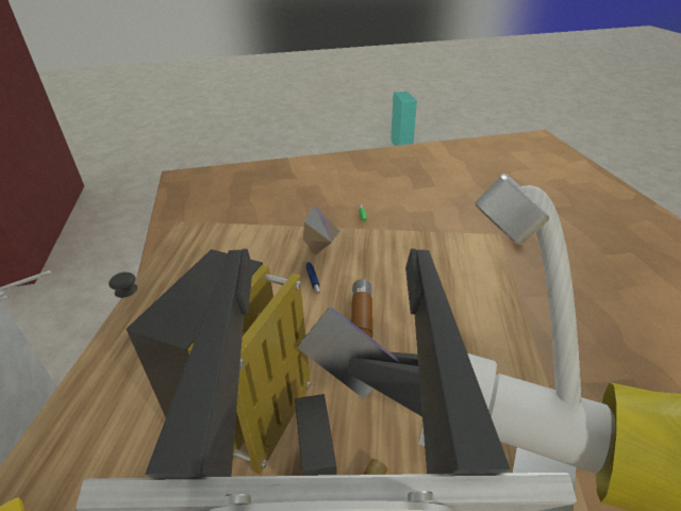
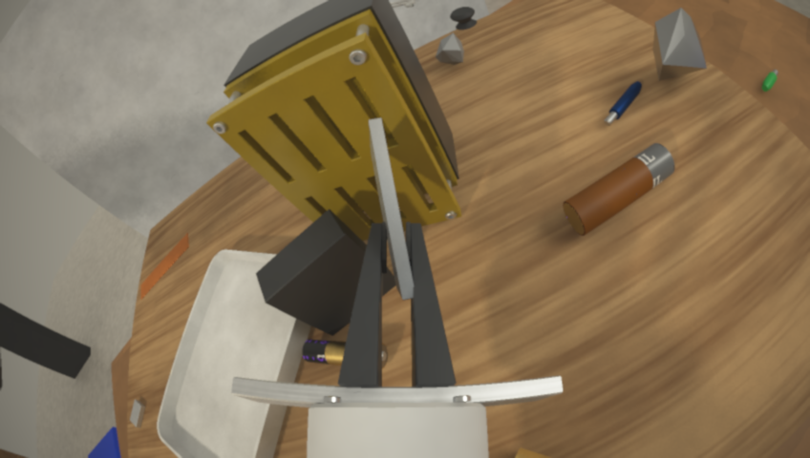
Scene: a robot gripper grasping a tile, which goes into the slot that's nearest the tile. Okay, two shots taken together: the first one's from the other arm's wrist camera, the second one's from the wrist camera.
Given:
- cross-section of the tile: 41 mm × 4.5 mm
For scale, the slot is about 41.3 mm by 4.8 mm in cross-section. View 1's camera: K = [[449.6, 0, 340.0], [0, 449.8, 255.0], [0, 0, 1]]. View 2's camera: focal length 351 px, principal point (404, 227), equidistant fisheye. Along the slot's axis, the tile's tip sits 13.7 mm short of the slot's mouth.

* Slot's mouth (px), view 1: (295, 321)
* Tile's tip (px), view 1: (312, 326)
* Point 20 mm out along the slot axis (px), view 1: (320, 329)
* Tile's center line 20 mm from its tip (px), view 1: (334, 343)
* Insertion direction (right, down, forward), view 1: [-0.92, -0.22, 0.32]
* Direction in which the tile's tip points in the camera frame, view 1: [-0.79, -0.61, -0.02]
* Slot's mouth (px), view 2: (373, 115)
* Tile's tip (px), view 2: (375, 137)
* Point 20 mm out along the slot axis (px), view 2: (370, 147)
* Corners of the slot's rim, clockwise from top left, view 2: (344, 81), (355, 77), (398, 145), (388, 148)
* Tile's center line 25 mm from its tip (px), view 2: (386, 197)
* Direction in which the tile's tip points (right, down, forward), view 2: [-0.19, -0.98, 0.06]
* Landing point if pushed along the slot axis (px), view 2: (376, 116)
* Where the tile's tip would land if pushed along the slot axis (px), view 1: (296, 321)
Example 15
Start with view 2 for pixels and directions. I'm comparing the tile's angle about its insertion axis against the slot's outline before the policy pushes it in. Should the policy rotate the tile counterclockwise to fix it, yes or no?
Yes.
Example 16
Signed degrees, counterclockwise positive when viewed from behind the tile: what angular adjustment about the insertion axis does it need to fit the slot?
+24
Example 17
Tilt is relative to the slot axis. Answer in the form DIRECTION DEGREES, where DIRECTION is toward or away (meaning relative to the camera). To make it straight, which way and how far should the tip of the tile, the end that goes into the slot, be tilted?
away 28
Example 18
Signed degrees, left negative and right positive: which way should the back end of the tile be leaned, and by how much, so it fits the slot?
-14°
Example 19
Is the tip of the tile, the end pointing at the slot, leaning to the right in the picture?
No
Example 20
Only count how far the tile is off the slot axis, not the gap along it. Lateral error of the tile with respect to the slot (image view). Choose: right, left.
Right
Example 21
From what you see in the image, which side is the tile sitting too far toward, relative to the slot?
The right
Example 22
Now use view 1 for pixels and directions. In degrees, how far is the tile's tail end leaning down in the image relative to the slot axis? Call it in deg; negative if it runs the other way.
21
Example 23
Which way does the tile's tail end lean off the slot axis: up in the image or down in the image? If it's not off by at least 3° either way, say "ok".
Down
